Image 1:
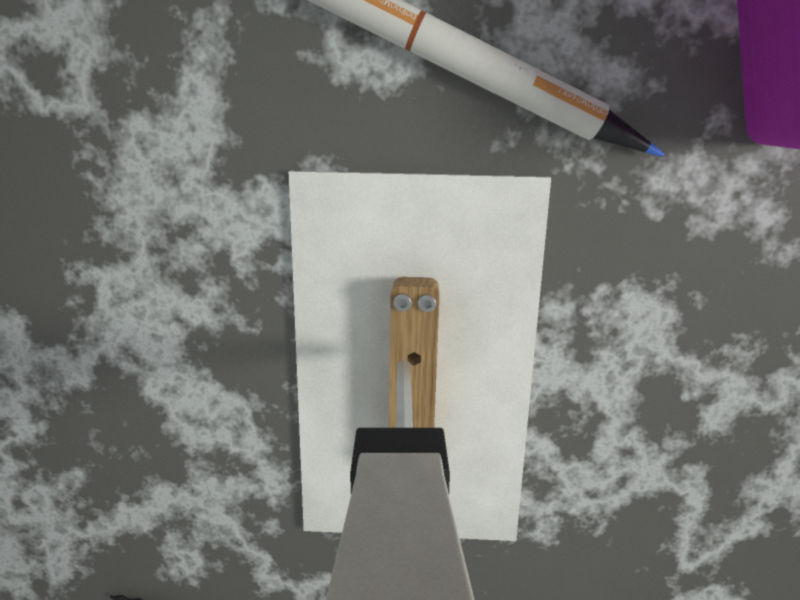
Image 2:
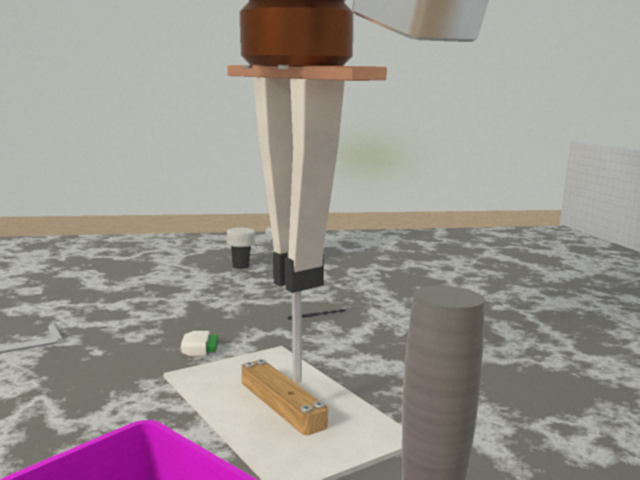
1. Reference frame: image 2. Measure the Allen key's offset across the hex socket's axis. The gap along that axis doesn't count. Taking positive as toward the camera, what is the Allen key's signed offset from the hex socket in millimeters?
-2 mm
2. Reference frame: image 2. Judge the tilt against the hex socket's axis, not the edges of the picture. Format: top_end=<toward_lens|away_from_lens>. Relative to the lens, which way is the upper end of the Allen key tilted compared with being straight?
top_end=toward_lens
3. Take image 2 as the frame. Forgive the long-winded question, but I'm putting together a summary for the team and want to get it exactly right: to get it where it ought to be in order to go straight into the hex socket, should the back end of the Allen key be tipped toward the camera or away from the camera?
Away
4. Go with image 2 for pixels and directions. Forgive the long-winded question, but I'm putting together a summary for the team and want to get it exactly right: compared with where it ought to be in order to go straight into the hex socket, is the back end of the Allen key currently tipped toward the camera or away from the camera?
Toward
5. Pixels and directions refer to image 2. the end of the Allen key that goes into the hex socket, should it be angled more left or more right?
left
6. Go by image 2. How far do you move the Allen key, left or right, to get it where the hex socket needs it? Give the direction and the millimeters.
3 mm left
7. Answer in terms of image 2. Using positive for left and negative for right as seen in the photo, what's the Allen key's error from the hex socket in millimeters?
-3 mm
